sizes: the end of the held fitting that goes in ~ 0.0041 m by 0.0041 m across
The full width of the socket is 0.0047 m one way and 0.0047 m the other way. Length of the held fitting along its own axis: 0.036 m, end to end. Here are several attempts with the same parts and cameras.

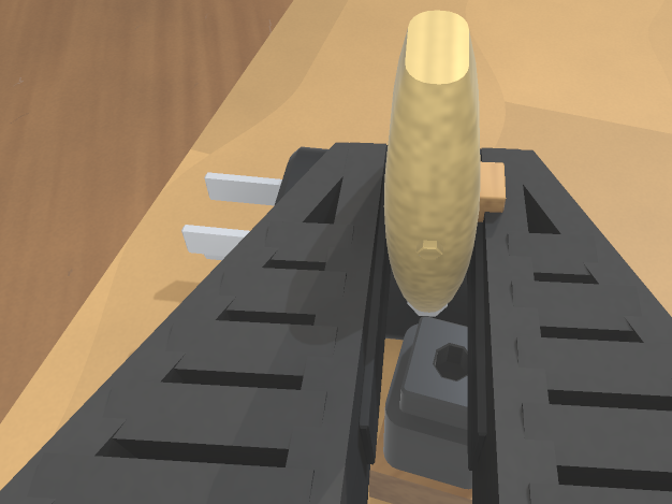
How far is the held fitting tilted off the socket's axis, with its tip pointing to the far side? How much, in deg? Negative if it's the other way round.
7
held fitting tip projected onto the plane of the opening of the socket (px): x=416, y=401

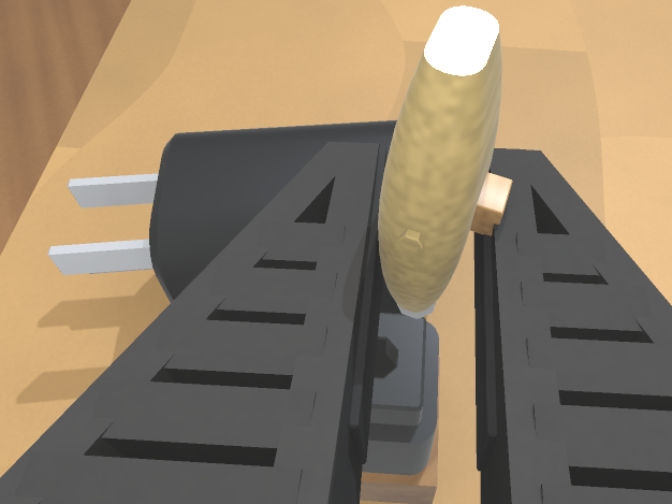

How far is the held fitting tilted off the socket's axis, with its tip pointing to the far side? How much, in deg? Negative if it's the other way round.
-1
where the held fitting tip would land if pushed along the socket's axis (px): x=409, y=360

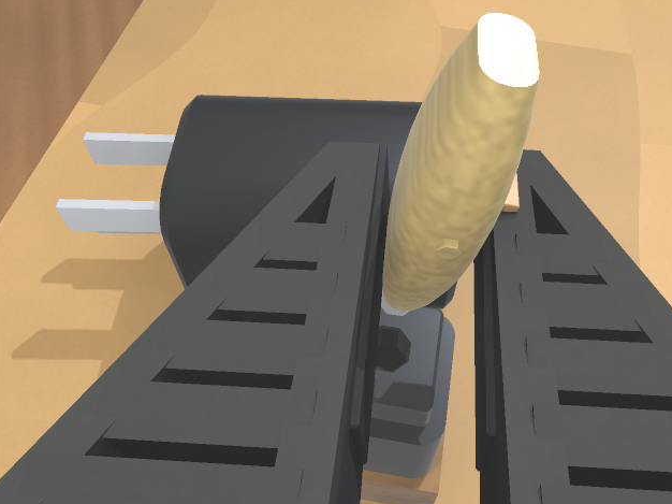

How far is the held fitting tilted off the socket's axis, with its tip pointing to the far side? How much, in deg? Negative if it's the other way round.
-1
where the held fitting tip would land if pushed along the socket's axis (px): x=390, y=336

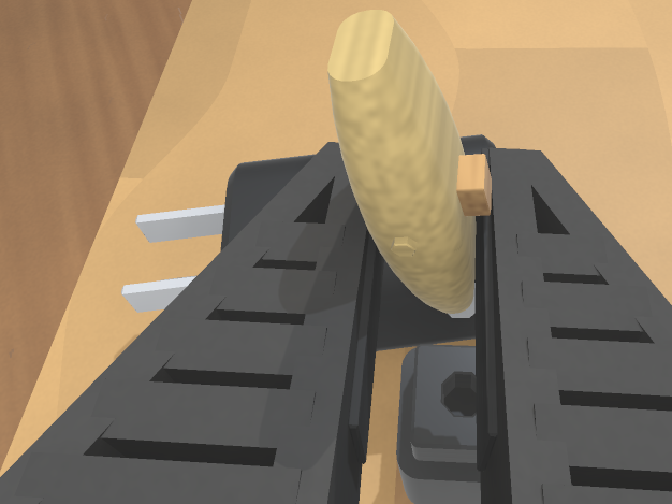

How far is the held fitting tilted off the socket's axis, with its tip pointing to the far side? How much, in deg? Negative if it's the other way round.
-1
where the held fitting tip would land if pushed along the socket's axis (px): x=462, y=359

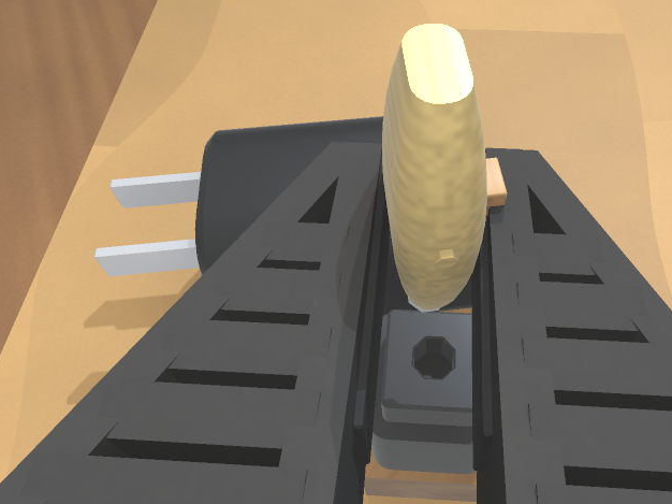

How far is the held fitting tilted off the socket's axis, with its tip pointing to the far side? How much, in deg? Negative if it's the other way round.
2
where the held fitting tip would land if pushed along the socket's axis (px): x=425, y=343
